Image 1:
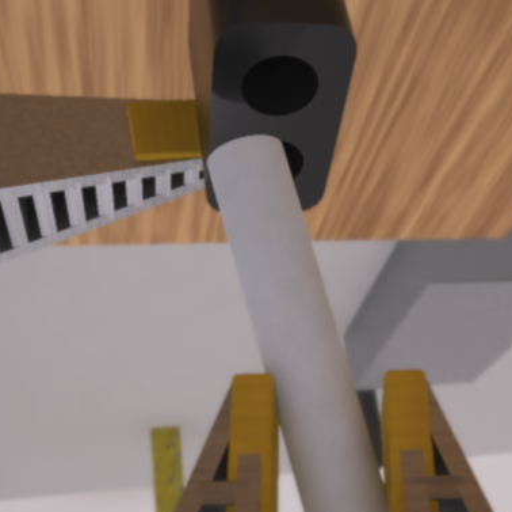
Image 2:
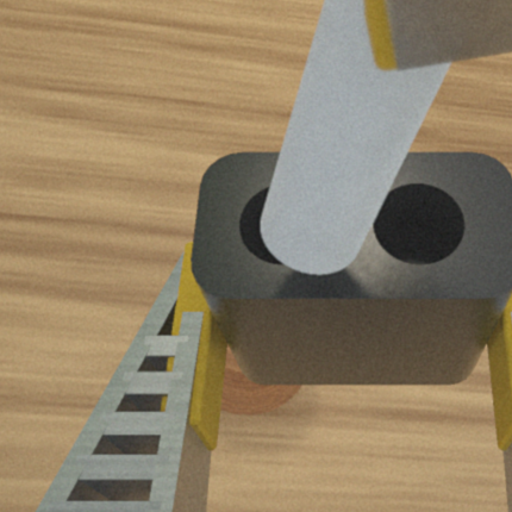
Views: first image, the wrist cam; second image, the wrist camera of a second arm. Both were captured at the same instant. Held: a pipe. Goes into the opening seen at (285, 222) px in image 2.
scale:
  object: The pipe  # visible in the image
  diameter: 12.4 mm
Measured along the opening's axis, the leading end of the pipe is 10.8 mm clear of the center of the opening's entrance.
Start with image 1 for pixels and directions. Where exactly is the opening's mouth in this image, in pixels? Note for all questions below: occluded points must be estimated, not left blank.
(280, 86)

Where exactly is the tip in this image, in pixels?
(244, 155)

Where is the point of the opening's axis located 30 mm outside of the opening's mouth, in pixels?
(307, 231)

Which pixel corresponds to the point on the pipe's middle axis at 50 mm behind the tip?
(332, 457)

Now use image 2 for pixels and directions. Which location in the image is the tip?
(311, 230)

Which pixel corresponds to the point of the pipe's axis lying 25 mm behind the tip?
(371, 76)

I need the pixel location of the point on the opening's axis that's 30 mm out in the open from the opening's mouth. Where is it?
(259, 85)

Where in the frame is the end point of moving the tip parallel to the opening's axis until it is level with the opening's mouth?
(316, 267)

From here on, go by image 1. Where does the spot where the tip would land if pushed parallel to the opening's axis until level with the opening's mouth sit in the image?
(237, 107)

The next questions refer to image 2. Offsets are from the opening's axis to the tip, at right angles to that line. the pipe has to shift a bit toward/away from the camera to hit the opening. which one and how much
away, 7.4 mm

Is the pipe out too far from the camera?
No

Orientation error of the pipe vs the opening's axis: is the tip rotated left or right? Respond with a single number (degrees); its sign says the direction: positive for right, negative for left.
-17.5

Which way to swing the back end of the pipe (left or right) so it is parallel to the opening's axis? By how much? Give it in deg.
Left, 17.5°

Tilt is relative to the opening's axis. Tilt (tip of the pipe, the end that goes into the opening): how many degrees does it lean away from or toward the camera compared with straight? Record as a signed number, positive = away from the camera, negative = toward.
-7.3°

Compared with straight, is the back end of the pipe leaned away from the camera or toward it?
Away from the camera

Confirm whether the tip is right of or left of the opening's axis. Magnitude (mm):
Right, 3.2 mm

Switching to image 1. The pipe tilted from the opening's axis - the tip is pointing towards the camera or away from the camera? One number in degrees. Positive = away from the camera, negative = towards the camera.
-17.9

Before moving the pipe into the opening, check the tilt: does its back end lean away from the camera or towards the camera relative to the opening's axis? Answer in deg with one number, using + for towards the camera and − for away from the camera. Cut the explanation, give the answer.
-17.9
